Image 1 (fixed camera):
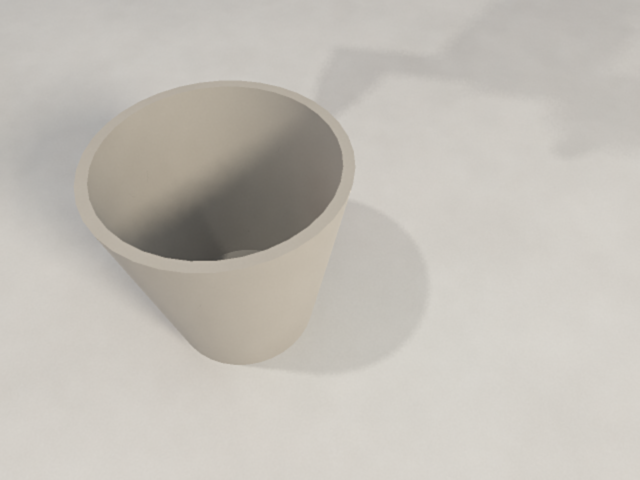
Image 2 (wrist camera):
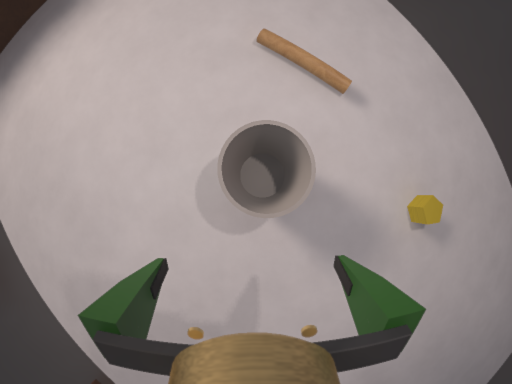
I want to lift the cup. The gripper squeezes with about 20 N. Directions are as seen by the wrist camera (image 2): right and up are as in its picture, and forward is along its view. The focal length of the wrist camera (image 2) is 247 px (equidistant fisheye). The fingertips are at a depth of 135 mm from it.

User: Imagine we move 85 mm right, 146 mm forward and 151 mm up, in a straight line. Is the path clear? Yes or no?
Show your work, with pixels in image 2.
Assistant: Path of the gripper's tip: (250, 264) to (323, 102)
Height above the table: 138 mm to -5 mm
After 128 mm, a finger hits the cup at (246, 138).
Answer: No

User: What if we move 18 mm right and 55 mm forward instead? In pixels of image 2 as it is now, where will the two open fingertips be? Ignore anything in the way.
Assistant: (213, 245) and (334, 241)

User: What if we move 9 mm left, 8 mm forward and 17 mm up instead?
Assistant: (156, 232) and (316, 230)

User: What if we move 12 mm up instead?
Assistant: (166, 242) and (335, 240)

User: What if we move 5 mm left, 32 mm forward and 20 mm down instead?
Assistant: (178, 277) and (312, 275)

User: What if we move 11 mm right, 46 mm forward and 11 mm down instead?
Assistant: (202, 260) and (328, 257)

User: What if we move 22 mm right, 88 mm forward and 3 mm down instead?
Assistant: (223, 240) and (327, 237)

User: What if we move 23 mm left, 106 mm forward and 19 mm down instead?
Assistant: (182, 251) and (278, 251)

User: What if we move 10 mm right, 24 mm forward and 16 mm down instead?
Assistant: (194, 277) and (335, 273)
